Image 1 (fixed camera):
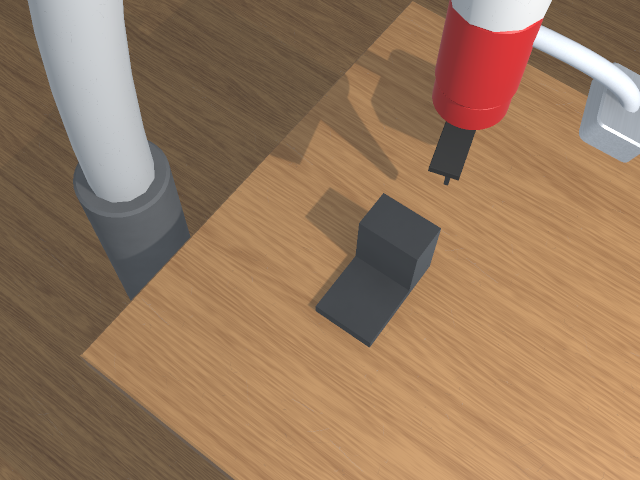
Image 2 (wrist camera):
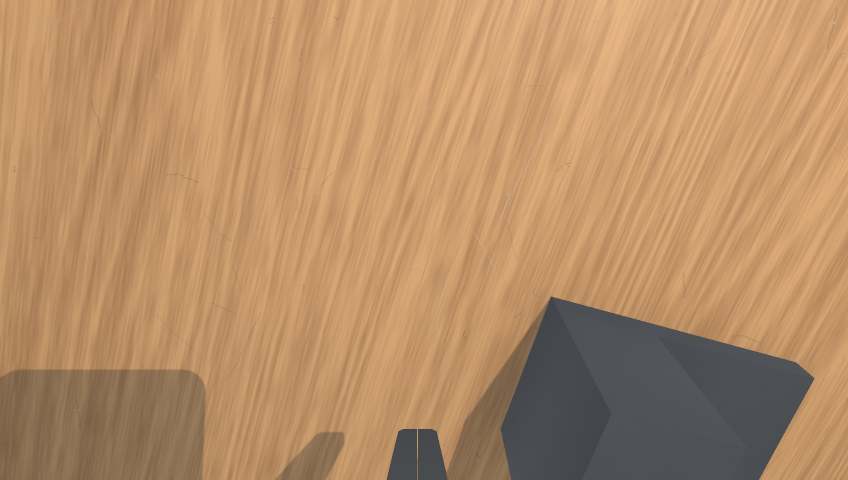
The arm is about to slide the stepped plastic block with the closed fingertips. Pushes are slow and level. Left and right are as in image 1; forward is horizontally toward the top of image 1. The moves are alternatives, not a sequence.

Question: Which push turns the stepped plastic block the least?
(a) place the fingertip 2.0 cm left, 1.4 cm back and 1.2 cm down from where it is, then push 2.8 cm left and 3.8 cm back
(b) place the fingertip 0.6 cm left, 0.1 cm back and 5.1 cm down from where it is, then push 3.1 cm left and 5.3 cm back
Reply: (a)

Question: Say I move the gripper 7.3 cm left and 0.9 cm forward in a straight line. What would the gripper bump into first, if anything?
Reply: Nothing

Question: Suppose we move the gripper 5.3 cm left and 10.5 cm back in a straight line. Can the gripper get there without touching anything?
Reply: No

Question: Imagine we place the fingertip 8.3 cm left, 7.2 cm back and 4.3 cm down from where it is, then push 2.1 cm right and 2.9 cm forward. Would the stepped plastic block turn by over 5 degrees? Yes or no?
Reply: Yes

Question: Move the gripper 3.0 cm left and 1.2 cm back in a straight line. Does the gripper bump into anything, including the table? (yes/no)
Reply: no

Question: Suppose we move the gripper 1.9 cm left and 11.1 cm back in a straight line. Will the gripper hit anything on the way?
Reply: Yes

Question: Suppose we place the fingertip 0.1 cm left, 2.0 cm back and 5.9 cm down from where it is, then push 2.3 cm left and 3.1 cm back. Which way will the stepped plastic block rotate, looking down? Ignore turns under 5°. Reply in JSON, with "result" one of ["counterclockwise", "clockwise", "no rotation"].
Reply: {"result": "clockwise"}

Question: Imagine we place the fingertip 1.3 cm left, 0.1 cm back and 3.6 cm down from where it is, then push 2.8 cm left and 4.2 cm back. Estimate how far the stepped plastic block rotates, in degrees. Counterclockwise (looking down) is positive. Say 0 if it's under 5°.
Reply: 0

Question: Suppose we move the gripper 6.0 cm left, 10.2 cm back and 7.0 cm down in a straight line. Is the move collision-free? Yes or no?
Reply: No

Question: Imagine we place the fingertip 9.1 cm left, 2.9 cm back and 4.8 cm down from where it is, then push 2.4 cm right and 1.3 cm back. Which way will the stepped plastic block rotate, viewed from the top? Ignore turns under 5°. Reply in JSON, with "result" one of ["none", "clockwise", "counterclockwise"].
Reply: {"result": "none"}
